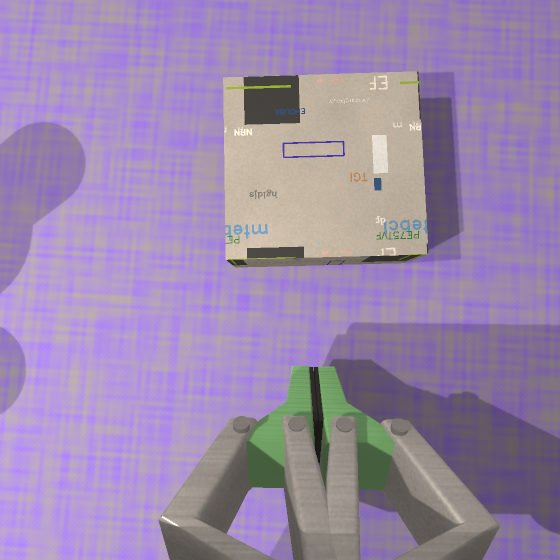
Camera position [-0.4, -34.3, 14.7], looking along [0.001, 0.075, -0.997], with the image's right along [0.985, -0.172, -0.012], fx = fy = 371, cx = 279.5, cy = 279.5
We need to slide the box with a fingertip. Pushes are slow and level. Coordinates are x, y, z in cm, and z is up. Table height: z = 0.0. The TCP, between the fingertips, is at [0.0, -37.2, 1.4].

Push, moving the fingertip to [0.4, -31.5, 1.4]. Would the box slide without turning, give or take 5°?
No.
